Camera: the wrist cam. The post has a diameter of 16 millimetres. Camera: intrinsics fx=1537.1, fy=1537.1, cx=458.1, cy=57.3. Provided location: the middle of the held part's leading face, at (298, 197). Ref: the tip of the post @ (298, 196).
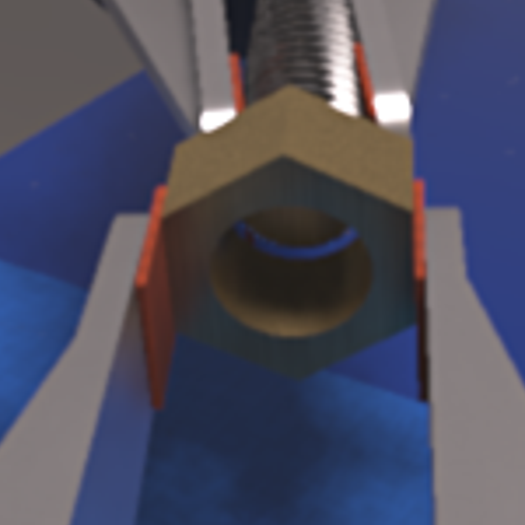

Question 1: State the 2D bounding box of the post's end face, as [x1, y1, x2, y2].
[233, 142, 362, 248]
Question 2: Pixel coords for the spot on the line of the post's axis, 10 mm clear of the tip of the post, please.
(293, 250)
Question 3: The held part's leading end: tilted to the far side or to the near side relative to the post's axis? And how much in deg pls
0.0°
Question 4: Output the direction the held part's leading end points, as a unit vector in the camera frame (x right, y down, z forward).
[-0.04, -0.50, 0.87]
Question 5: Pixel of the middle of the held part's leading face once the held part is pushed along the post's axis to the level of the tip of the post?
(298, 196)
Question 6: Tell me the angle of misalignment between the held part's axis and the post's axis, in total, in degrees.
0.0
